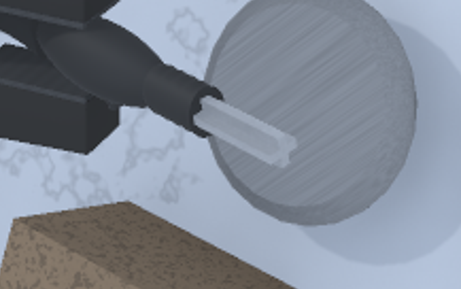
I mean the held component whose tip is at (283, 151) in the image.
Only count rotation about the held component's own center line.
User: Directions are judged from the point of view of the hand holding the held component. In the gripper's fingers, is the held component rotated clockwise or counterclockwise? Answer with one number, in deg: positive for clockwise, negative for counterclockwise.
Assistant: 12
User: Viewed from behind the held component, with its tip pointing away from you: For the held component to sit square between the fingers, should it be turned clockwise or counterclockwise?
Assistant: counterclockwise
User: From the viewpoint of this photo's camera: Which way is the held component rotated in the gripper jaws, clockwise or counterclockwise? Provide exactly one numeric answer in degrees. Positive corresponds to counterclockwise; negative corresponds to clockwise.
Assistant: 12
